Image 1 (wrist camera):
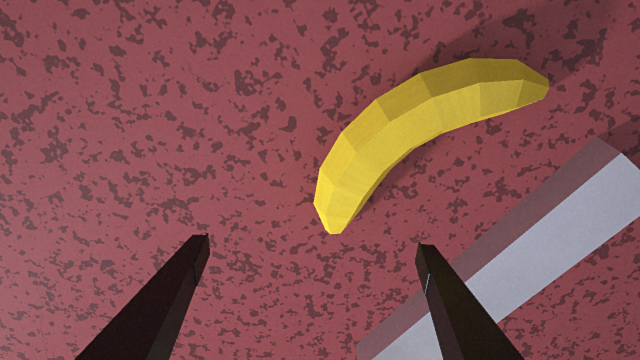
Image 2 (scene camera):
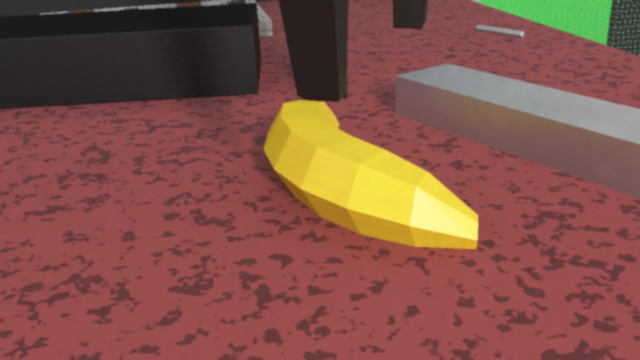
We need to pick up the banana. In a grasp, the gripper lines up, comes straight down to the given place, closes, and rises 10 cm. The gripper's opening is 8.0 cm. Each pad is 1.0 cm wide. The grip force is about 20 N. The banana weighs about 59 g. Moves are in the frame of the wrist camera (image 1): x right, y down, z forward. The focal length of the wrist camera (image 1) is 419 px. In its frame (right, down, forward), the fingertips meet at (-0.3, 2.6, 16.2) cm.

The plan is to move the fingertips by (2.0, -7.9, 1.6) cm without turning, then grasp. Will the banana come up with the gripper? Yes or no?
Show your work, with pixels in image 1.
Open fingertips: (267, 50) and (455, 59)
Their height above the table: 1.1 cm
Way in: a finger hits the banana at (474, 76).
Answer: No
